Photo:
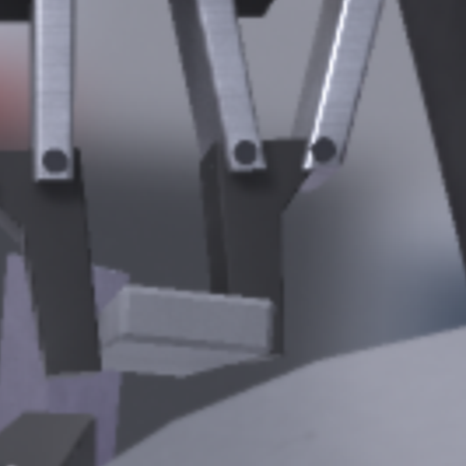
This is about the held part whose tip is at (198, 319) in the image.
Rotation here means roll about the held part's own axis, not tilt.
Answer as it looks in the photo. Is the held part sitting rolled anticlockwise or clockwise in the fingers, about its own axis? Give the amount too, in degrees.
10 deg clockwise
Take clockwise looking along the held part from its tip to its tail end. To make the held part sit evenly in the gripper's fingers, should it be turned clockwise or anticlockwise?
Anticlockwise
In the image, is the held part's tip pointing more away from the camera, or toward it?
Toward
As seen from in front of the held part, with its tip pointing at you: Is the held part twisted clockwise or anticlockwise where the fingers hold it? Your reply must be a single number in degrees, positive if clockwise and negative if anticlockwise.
10
